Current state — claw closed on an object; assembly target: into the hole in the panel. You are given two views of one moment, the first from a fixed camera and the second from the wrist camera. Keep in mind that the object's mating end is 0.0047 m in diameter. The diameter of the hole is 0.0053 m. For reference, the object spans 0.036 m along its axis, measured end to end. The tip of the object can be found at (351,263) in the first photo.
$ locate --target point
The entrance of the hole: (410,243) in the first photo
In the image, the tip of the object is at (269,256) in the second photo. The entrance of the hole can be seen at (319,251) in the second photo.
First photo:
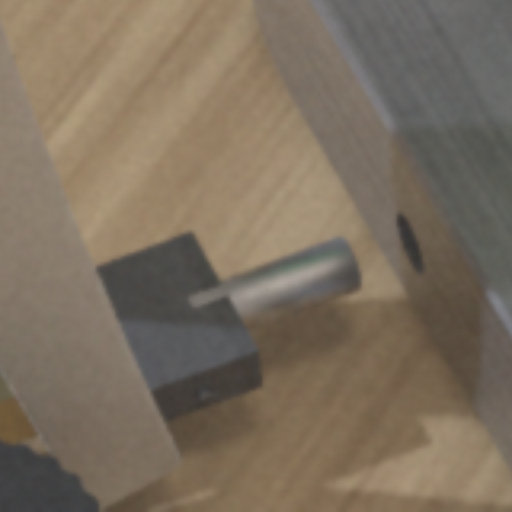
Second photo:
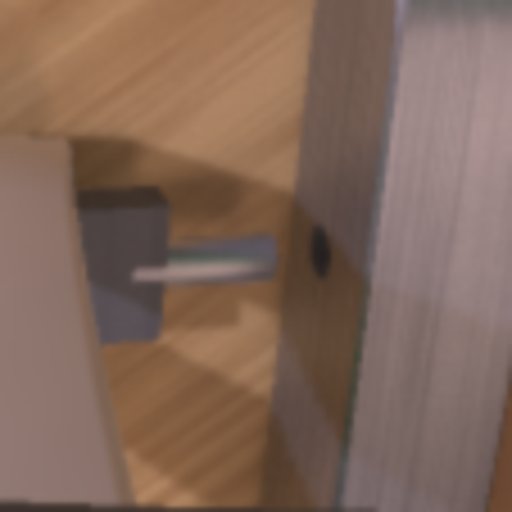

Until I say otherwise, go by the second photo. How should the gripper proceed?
It's lined up and straight, so guide it straight in.
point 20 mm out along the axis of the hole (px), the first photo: (180,327)
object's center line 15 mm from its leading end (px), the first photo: (178,326)
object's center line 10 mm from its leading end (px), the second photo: (167,262)
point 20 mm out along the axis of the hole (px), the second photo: (115,264)
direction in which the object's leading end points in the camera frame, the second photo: [0.96, -0.03, 0.29]
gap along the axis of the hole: 5 mm
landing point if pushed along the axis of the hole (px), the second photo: (320,252)
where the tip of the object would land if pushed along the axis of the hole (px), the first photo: (409,241)
